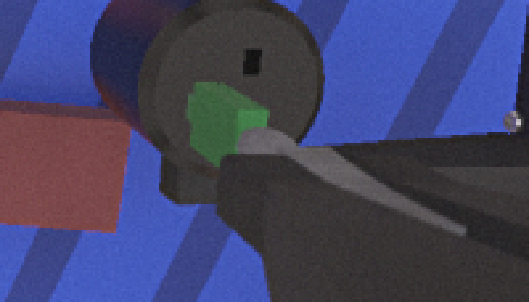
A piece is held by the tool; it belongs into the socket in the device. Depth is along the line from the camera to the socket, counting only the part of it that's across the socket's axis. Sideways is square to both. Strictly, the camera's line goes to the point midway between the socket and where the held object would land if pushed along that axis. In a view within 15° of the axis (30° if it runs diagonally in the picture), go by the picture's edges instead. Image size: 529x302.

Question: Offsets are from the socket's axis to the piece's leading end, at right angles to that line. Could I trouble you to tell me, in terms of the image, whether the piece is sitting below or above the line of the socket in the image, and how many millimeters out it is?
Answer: Below, 11 mm
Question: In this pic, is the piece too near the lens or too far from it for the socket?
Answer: Too near
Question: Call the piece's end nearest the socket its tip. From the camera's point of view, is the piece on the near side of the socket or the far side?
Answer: The near side.
